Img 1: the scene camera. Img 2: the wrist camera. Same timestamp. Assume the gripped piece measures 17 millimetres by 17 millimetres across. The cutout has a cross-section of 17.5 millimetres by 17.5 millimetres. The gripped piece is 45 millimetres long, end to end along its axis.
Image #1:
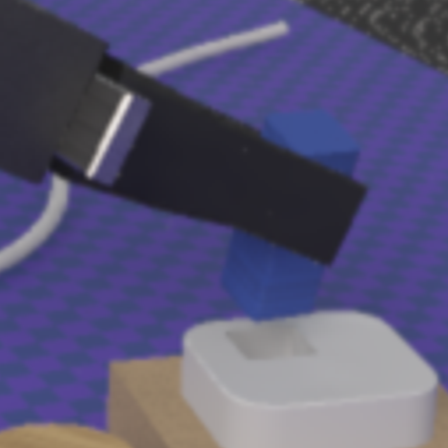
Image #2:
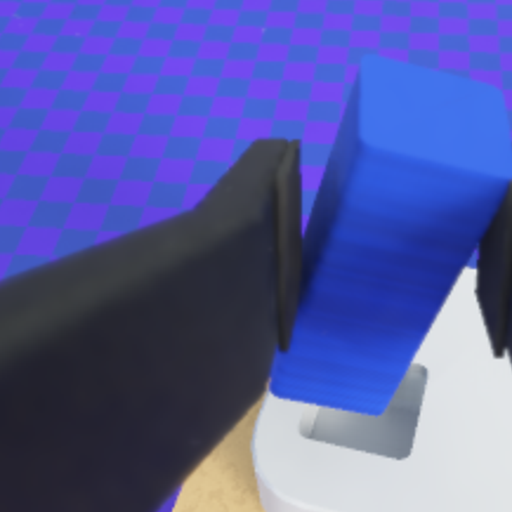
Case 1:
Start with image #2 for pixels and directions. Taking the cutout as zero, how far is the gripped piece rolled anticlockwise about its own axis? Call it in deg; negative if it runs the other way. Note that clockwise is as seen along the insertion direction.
12
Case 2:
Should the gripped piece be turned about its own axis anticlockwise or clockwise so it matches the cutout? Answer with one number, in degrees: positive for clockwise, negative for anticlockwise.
12
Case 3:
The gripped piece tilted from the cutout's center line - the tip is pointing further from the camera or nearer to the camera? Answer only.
nearer
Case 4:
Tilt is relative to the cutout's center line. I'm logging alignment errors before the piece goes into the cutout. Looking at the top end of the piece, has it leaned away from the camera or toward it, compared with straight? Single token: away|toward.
away
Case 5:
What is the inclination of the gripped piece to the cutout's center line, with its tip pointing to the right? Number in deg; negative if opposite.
-16
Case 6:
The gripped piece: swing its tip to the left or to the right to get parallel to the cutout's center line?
right
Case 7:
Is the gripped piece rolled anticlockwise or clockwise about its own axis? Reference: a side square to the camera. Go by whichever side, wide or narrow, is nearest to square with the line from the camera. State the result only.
anticlockwise
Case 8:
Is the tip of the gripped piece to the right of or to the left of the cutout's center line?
left
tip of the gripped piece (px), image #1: (265, 297)
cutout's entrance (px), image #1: (271, 342)
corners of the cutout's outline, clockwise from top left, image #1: (223, 331), (293, 325), (319, 354), (247, 361)
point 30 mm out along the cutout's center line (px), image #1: (278, 220)
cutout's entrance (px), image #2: (364, 399)
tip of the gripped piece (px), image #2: (329, 358)
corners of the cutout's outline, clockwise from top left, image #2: (325, 344), (430, 366), (409, 462), (294, 436)
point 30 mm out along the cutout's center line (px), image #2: (368, 274)
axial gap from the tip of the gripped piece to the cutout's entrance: 9.2 mm
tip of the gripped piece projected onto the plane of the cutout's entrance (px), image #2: (330, 392)
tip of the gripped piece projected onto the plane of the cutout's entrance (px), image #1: (263, 333)
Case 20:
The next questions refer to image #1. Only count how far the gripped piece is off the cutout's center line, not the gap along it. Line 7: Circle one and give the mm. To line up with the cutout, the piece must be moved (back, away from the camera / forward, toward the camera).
Forward, toward the camera, 5.1 mm
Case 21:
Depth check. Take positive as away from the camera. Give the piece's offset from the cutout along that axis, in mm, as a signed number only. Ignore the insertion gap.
+5.1
